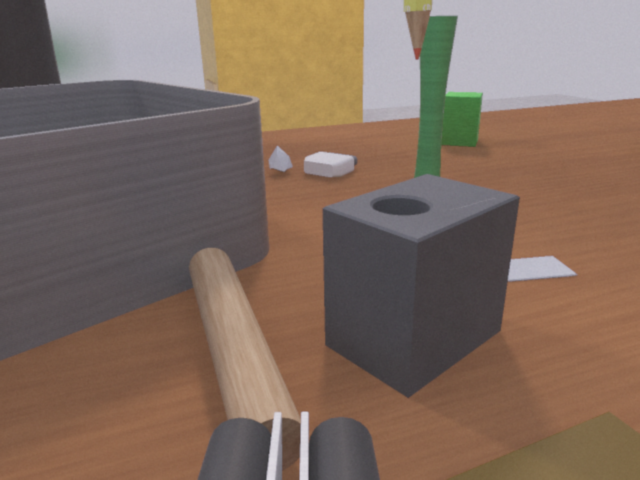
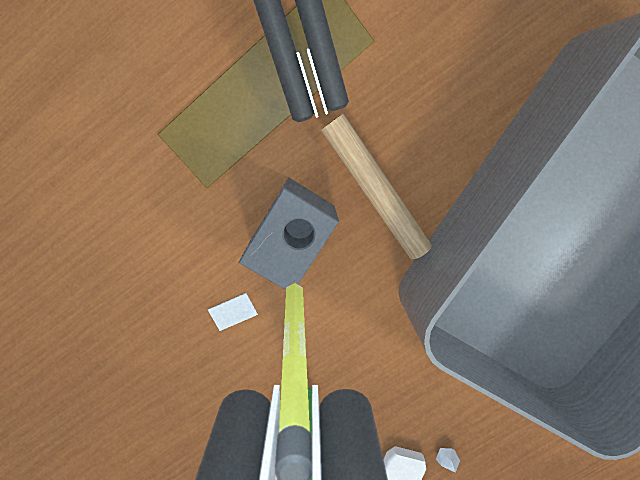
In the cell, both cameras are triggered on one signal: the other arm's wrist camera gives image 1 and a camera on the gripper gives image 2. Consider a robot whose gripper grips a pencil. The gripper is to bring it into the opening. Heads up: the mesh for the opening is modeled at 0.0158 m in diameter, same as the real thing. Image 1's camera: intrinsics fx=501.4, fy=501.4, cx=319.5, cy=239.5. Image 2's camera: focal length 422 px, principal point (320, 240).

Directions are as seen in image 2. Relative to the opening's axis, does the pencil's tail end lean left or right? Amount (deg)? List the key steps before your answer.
Leading end at (294, 281)
50 mm back along its center line: (294, 337)
If it were straight, that would be at (288, 335)
The difference has a component of 5.9 px right
At about 3.08 px/mm, that's 5.9 / 3.08 = 1.9 mm
Its tail end leans asin(1.9 / 50) = 2° that way, so its leading end points left
Answer: right, 2°

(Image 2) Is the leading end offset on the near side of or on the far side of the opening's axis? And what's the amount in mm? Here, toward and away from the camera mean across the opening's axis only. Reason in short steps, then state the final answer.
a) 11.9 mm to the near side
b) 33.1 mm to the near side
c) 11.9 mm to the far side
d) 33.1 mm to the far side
Image 2: leading end at (294, 281), opening at (298, 234)
Image 1: leading end at (416, 59), opening at (401, 204)
Let g be the gap along the axis, d the offset away from image 2's camera, and s the offset to the right in image 2
s ≈ 0.4 mm
In image 2 it looks 20.8 mm out along the axis: 0.25 g + 0.97 d = 20.8
In image 1 it looks 38.8 mm out along the axis: 0.94 g + 0.32 d + 0.08 s = 38.8
Solving: g = 37.2 mm, d = 11.9 mm
Answer: c
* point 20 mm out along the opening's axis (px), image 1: (404, 132)
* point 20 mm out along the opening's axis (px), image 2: (297, 244)
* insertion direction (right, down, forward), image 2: [-0.02, -0.26, 0.97]
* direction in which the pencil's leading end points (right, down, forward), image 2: [-0.06, -0.27, 0.96]
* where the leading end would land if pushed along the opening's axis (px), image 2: (297, 256)
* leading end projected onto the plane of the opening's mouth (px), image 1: (410, 191)

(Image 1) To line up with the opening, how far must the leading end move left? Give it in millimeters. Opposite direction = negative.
2.3
